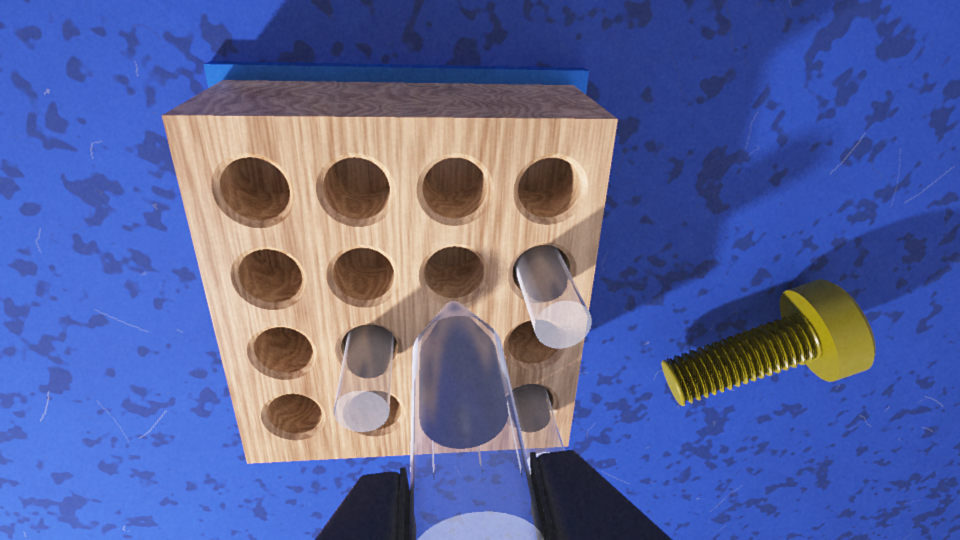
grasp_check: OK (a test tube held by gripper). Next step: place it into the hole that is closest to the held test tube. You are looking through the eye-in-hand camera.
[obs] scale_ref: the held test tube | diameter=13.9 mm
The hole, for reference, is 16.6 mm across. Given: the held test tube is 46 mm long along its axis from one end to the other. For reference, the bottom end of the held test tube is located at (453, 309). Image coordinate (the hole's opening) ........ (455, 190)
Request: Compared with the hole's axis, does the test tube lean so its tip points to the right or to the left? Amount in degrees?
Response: Right, 0.1°
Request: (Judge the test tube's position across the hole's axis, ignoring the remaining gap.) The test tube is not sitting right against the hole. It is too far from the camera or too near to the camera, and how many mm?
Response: Too far from the camera, by 2 mm.
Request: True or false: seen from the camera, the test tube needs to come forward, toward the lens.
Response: True
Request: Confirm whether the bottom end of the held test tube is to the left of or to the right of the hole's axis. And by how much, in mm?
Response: Left, 4 mm
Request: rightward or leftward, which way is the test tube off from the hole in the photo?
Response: leftward
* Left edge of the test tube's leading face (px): (443, 310)
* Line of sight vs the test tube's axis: 32.9°
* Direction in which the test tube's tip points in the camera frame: [-0.10, -0.48, 0.87]
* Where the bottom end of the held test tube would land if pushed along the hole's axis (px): (442, 199)
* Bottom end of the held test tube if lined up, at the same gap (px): (472, 297)
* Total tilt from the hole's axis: 0.3°
